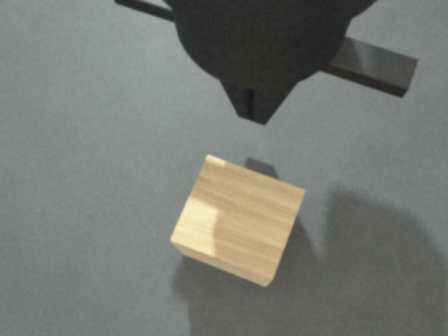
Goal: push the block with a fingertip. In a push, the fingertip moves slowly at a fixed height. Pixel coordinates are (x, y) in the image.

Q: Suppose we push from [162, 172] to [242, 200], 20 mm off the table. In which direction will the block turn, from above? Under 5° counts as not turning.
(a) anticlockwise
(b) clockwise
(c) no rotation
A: b
